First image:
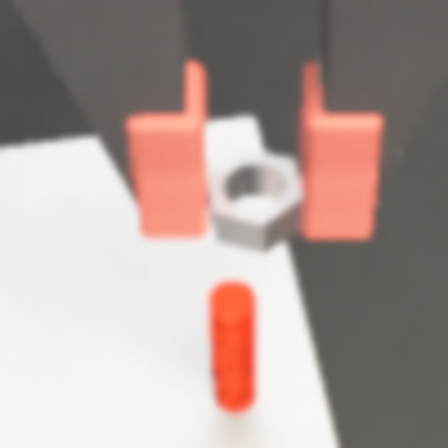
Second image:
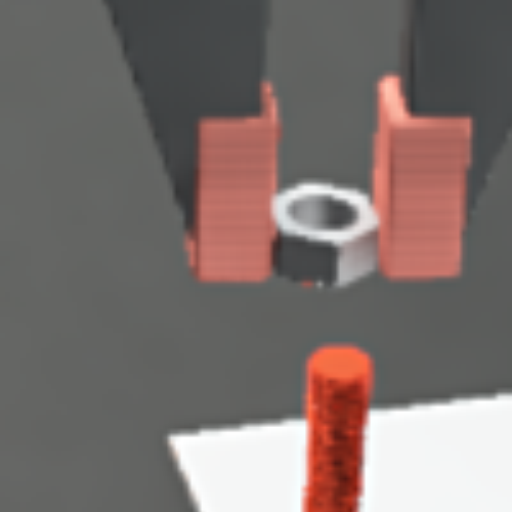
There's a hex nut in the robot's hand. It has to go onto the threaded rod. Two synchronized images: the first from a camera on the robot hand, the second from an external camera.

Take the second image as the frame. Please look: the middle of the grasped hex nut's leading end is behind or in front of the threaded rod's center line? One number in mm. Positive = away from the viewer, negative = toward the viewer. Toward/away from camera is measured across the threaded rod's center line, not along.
-1.4
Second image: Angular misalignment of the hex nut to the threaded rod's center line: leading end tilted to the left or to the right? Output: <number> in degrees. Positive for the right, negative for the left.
-2.3
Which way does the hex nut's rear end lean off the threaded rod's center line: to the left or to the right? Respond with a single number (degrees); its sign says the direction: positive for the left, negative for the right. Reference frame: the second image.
-2.3
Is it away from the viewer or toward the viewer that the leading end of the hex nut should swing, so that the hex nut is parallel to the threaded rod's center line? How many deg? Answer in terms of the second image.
away, 0.2°
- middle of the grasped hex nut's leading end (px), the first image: (256, 219)
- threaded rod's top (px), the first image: (232, 297)
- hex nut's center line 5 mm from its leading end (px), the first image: (254, 186)
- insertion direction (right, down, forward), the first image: [0.00, 0.52, 0.86]
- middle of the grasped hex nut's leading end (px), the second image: (318, 259)
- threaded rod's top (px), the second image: (341, 362)
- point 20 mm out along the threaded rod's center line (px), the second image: (353, 181)
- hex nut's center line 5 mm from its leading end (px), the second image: (323, 213)
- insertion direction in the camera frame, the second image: [-0.05, 0.89, 0.45]
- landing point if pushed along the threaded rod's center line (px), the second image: (312, 368)
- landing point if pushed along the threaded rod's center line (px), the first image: (256, 290)
